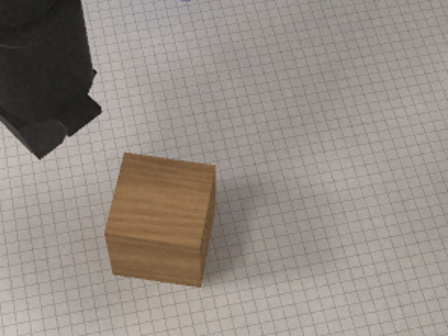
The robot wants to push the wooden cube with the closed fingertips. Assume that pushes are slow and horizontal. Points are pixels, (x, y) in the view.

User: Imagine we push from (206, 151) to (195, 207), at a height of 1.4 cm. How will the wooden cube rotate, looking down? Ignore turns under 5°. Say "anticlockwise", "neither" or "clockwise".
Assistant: clockwise
